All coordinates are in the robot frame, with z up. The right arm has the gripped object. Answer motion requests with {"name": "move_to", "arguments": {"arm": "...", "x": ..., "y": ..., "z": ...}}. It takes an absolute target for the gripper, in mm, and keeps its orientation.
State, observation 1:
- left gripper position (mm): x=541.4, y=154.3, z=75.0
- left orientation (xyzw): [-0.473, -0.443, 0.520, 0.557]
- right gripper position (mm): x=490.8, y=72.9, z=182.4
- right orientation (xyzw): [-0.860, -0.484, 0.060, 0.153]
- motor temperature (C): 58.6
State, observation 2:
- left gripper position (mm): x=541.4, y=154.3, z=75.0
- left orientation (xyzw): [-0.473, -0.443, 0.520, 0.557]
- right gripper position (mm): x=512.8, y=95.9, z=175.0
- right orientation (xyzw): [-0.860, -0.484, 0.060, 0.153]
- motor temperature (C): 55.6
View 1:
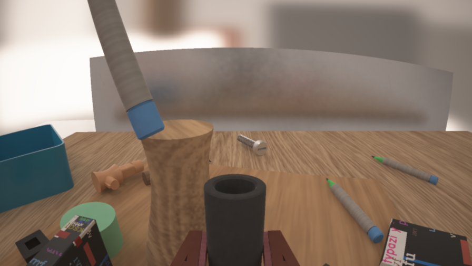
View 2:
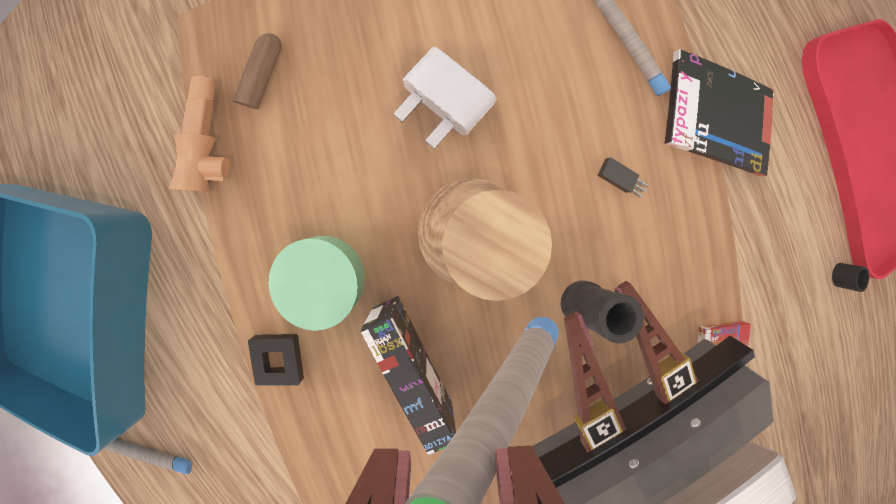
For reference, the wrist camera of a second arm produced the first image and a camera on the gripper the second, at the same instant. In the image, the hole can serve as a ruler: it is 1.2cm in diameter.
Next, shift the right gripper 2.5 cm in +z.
{"name": "move_to", "arguments": {"arm": "right", "x": 512.8, "y": 95.9, "z": 200.0}}

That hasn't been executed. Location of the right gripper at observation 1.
x=490.8, y=72.9, z=182.4
